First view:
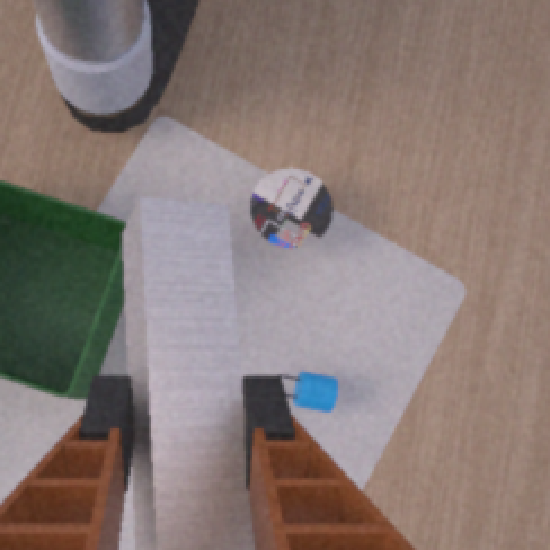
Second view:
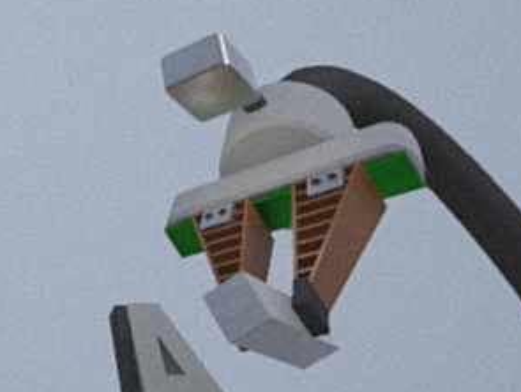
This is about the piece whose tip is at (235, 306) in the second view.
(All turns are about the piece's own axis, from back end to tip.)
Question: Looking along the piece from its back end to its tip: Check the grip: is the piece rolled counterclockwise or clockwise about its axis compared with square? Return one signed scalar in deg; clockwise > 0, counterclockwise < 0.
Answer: 18
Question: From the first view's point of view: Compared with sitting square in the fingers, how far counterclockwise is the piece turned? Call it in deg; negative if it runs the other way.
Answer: -18
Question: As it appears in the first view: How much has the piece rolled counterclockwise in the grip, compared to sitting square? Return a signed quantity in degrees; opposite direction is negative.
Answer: -18
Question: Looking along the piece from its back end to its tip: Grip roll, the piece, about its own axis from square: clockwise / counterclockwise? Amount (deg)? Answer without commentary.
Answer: clockwise, 18°
